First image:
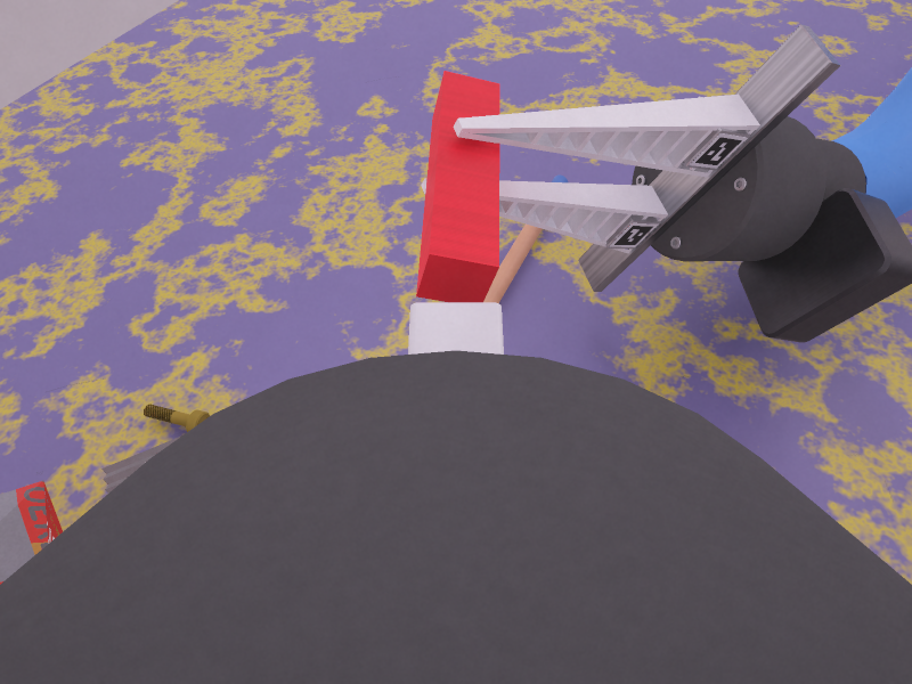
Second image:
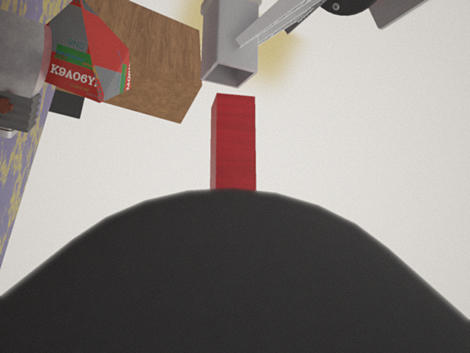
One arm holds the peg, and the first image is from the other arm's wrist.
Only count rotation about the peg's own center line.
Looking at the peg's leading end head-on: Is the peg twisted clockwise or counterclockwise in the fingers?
counterclockwise

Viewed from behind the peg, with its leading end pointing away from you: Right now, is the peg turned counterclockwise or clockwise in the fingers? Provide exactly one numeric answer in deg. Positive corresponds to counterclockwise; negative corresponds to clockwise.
-12
